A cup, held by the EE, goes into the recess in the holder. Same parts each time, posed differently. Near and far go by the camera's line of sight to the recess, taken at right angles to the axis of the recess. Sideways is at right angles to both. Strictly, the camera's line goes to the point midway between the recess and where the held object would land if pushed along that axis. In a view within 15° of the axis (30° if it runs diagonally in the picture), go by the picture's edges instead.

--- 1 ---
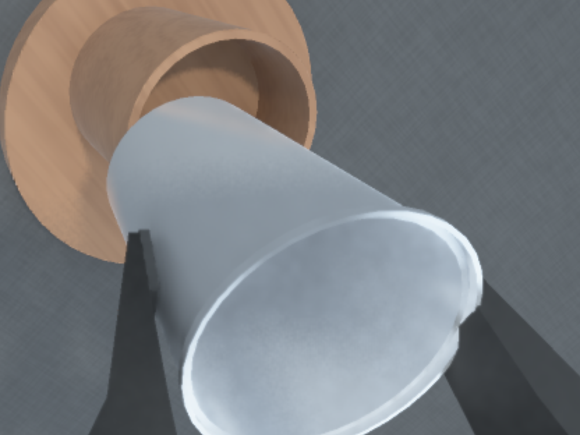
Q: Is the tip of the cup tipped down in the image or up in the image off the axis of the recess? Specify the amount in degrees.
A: up, 7.8 degrees

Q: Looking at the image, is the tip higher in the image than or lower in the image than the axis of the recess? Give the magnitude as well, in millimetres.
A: lower, 9 mm
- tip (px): (183, 173)
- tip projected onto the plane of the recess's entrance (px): (177, 168)

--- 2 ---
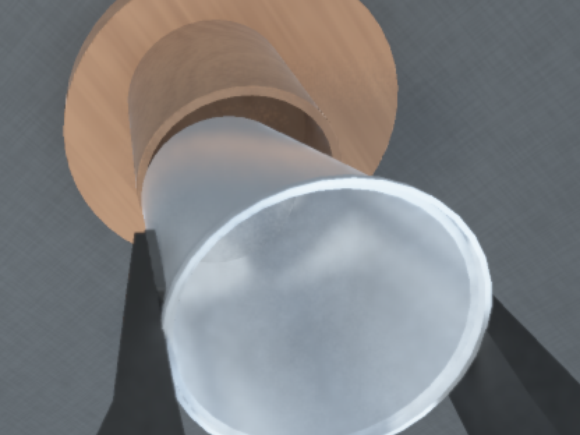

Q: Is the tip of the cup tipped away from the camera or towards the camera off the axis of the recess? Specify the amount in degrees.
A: away, 6.4 degrees
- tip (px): (219, 193)
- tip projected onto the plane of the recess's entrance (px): (217, 187)

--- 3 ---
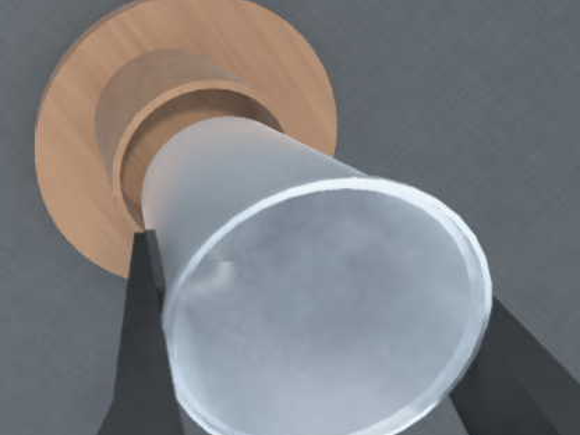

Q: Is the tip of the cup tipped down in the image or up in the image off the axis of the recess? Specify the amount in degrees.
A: 0.0 degrees

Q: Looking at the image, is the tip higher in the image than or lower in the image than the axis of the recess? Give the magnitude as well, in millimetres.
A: 0 mm
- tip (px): (219, 193)
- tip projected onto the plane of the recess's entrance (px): (204, 173)

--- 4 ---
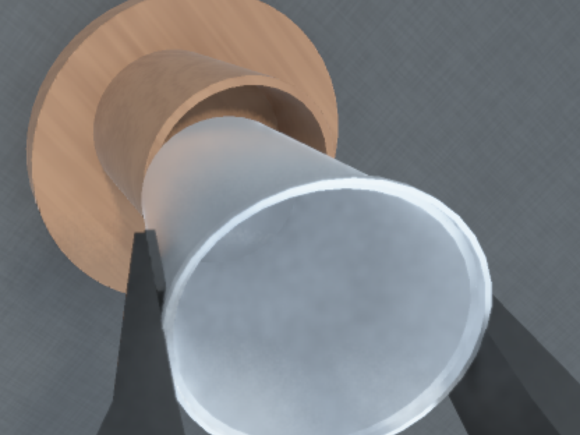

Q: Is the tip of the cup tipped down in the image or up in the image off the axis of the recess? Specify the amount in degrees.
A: up, 1.9 degrees

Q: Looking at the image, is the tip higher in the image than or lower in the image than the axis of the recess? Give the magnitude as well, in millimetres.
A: lower, 4 mm
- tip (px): (219, 193)
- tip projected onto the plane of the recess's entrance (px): (215, 190)

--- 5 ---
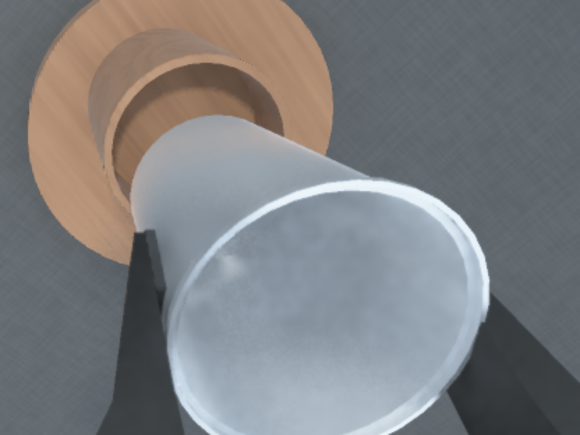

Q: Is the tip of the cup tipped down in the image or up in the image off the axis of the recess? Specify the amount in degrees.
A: up, 0.6 degrees

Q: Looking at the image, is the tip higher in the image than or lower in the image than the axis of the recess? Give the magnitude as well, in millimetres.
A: lower, 7 mm
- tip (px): (208, 192)
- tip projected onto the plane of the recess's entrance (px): (193, 172)

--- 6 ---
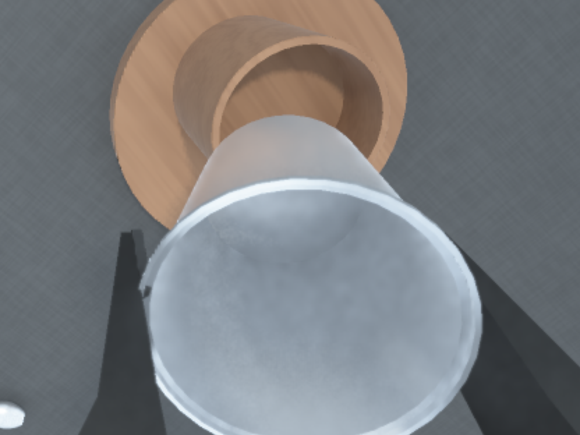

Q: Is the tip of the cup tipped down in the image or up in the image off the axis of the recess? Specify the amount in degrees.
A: up, 1.1 degrees

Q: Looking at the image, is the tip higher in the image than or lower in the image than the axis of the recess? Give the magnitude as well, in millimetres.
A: lower, 10 mm
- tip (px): (281, 193)
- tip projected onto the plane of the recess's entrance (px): (244, 156)

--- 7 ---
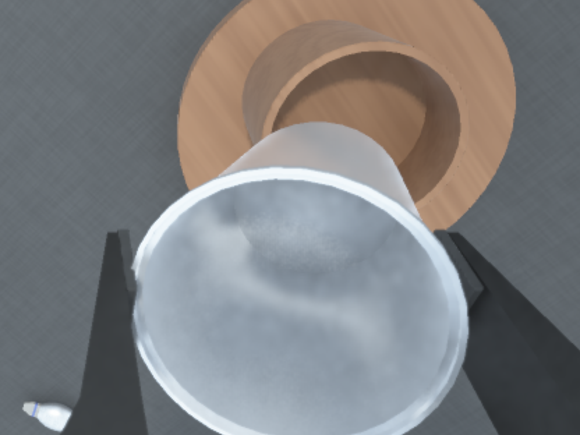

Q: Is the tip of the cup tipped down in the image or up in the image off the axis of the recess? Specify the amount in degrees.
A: down, 0.5 degrees

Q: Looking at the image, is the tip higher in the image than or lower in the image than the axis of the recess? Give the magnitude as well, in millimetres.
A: lower, 12 mm
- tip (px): (312, 201)
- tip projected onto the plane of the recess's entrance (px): (299, 176)

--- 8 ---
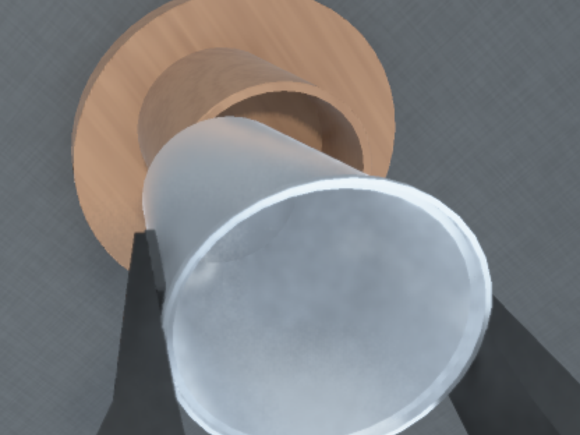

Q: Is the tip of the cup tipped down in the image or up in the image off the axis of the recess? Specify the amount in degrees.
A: 0.0 degrees

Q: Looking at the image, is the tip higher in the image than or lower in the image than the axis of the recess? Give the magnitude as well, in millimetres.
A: lower, 2 mm
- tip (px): (220, 193)
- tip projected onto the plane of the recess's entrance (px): (218, 190)
